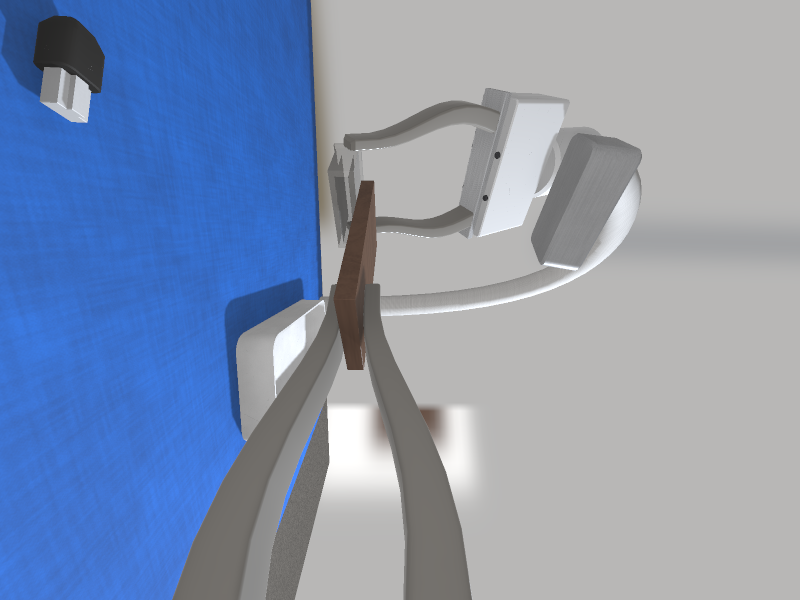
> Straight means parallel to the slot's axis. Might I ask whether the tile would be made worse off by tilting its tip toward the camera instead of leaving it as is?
Yes
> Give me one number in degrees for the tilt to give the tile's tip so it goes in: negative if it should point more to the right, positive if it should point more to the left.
+2°
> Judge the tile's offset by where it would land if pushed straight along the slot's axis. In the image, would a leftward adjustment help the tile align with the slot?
Yes
